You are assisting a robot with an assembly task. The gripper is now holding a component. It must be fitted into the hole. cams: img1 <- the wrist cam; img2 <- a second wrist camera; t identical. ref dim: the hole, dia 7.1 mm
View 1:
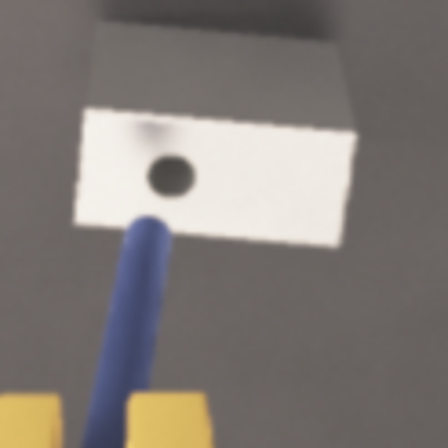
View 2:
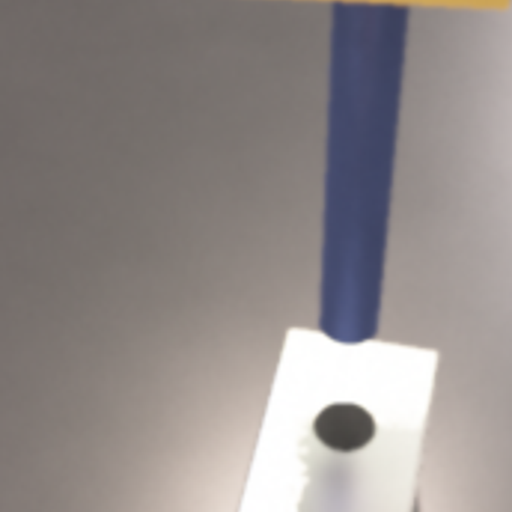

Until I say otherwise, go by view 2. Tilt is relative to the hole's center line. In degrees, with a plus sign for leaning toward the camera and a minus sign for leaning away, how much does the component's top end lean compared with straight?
-5°
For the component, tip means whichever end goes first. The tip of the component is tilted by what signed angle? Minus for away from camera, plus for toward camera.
+5°
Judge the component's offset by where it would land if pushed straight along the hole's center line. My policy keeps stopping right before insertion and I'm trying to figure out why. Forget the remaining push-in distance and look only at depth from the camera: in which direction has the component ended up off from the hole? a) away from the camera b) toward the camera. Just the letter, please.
a
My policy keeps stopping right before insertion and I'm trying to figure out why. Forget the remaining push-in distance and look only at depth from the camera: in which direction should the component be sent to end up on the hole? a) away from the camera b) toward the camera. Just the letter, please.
b
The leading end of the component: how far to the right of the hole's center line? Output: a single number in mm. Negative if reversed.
-0.3
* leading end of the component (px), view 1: [148, 235]
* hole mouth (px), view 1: [171, 176]
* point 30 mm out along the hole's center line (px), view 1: [170, 313]
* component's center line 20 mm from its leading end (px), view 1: [131, 334]
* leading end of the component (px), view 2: [348, 325]
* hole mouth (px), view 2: [344, 425]
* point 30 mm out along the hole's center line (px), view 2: [358, 228]
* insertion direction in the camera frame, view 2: [-0.01, 0.56, 0.83]
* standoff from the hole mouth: 13.5 mm
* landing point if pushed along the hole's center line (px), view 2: [343, 404]
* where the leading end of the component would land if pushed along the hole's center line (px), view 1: [150, 179]
